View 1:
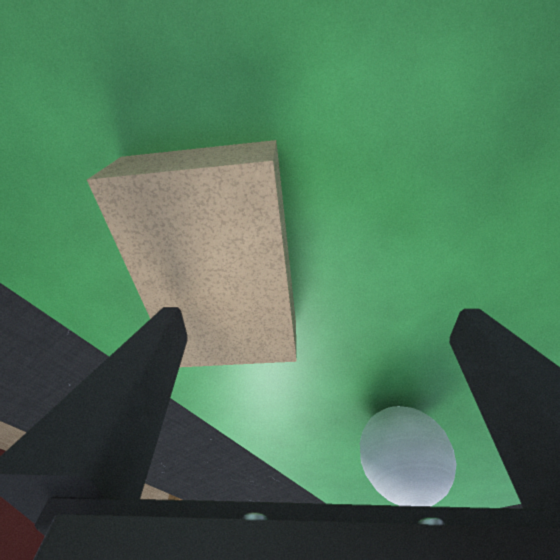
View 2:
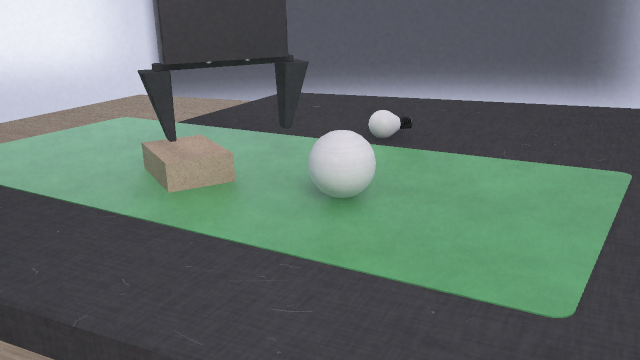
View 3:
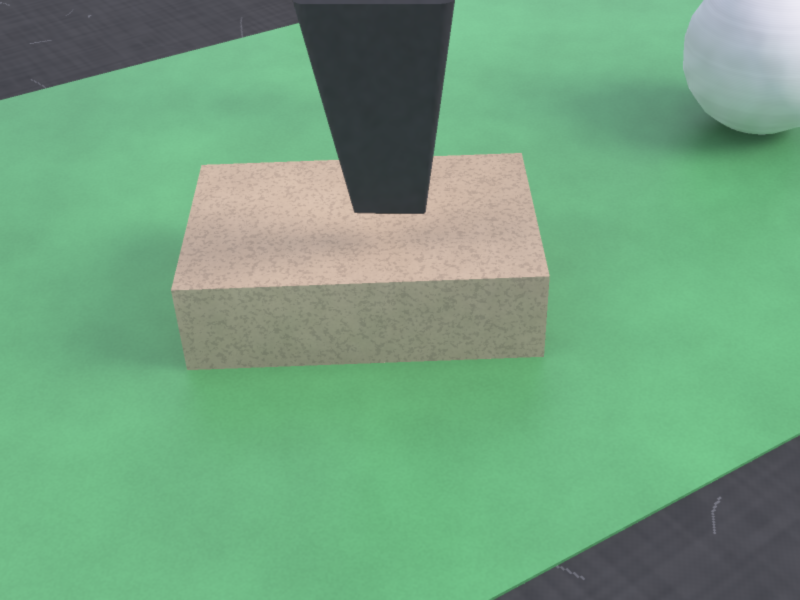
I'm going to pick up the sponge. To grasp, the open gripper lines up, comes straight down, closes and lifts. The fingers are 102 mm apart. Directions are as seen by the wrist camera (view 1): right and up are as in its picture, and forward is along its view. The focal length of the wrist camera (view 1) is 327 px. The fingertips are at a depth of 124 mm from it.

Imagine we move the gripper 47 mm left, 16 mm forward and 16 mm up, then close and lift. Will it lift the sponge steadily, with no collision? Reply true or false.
true

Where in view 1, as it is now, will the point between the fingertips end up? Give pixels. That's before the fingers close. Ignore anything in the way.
(204, 281)

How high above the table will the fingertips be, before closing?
15 mm

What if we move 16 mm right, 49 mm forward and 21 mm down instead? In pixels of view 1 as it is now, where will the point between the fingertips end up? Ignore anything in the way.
(337, 350)

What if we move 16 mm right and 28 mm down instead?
(358, 398)

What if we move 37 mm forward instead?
(308, 313)

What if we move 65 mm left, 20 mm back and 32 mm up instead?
(122, 231)

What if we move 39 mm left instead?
(215, 324)

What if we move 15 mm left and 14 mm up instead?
(279, 287)
